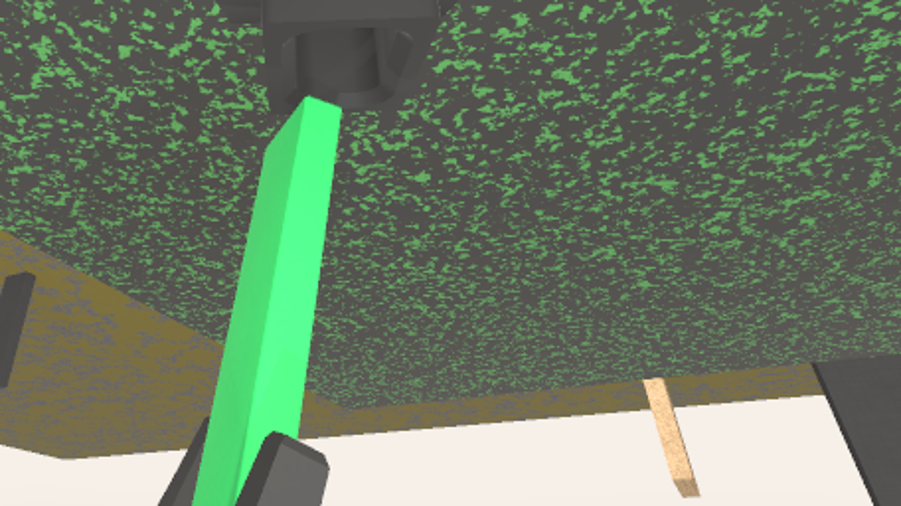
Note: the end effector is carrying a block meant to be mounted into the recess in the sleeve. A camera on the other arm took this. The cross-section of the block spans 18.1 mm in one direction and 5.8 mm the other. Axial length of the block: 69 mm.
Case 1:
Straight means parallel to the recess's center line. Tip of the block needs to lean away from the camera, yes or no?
No
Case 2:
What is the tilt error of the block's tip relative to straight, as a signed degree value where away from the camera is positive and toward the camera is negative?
+16°
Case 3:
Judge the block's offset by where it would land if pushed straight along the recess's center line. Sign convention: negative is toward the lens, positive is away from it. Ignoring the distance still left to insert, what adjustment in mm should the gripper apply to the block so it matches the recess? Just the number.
-14.5
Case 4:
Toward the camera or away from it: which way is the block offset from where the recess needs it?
Away
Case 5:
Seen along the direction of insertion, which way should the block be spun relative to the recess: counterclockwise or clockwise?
It should be spun counterclockwise.
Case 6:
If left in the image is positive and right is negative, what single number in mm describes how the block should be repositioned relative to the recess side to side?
-6.3 mm
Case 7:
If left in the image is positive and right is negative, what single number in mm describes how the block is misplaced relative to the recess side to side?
+6.3 mm
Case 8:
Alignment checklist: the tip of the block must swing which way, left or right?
left
